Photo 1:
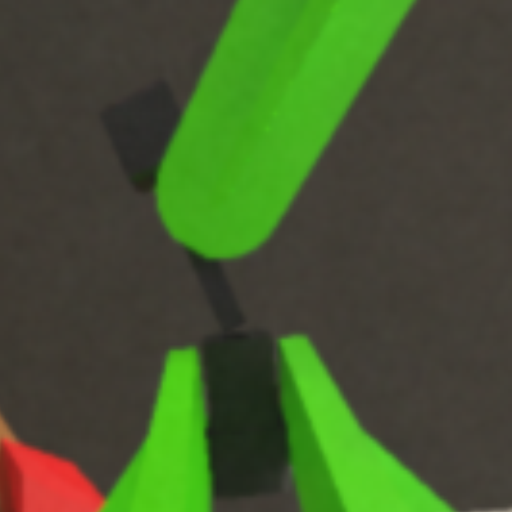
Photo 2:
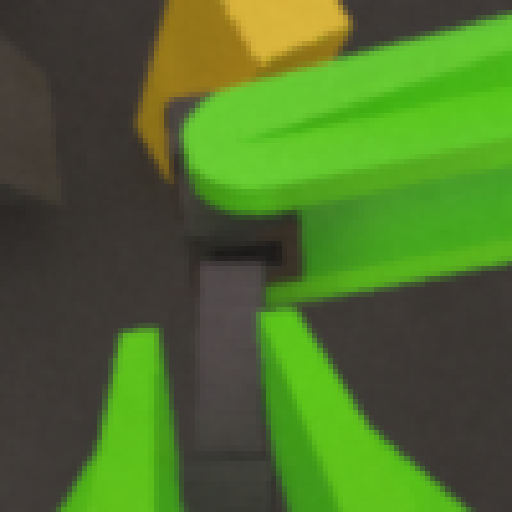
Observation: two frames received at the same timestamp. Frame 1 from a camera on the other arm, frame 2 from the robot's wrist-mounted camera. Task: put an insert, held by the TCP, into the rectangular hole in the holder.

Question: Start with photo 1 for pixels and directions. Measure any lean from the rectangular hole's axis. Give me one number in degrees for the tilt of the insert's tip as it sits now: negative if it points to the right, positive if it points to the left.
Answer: -18°

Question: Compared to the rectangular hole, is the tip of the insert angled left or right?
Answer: Right.

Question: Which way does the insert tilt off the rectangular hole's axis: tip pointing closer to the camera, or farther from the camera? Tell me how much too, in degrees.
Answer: 8° closer

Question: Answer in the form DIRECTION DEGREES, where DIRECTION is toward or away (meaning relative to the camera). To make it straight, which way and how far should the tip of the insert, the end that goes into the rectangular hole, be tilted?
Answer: away 8

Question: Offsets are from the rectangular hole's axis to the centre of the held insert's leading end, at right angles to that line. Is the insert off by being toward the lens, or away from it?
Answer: Away from the lens, 2.2 mm.

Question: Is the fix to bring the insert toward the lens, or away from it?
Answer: Toward the lens, 2.2 mm.
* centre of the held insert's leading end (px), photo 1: (234, 326)
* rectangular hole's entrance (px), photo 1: (236, 335)
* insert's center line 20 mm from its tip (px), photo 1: (191, 230)
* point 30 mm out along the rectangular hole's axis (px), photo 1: (219, 171)
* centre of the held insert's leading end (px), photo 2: (233, 269)
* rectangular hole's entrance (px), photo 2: (246, 259)
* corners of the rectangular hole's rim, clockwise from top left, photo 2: (211, 251), (278, 242), (280, 267), (214, 276)
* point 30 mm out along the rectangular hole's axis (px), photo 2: (266, 415)
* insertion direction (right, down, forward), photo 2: [-0.08, -0.86, 0.50]
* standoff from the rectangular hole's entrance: 1.6 mm
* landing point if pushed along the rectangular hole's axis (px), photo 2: (232, 262)
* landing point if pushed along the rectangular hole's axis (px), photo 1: (235, 334)
